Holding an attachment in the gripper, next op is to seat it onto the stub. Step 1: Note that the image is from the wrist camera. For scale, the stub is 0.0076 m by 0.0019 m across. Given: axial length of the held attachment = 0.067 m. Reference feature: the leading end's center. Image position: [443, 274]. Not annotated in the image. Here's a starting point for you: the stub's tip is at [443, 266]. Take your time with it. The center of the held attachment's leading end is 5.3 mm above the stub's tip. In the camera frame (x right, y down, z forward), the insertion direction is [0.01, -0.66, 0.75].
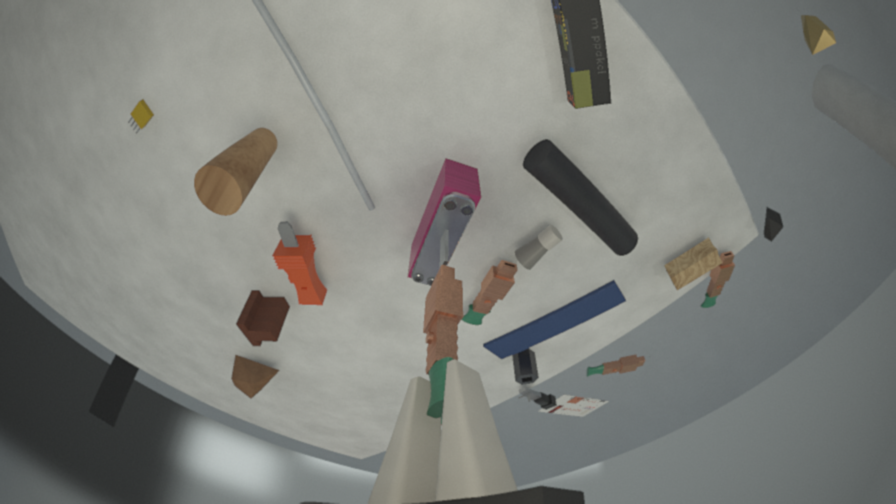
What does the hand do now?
It's lined up and straight, so guide it straight on.

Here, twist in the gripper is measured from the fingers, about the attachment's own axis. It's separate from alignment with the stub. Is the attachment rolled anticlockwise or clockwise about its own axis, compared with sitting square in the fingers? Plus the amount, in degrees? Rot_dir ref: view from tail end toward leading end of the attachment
26° anticlockwise

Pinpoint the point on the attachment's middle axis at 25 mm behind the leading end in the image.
[442, 316]

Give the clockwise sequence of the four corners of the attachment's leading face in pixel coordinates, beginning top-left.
[441, 263], [455, 267], [446, 284], [433, 281]

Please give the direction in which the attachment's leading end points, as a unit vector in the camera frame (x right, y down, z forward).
[0.01, -0.66, 0.75]

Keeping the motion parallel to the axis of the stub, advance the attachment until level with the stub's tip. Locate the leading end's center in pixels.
[444, 266]
